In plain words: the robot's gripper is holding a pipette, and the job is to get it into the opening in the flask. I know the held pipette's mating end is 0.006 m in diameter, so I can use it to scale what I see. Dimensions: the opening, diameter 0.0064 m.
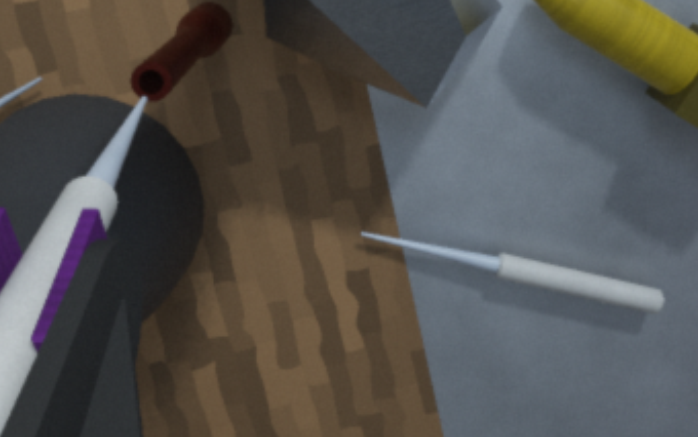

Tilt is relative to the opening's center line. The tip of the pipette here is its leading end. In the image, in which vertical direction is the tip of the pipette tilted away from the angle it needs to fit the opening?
Up

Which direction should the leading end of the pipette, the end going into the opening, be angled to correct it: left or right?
right

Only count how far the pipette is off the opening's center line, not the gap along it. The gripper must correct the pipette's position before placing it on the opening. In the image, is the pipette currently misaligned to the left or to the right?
To the right
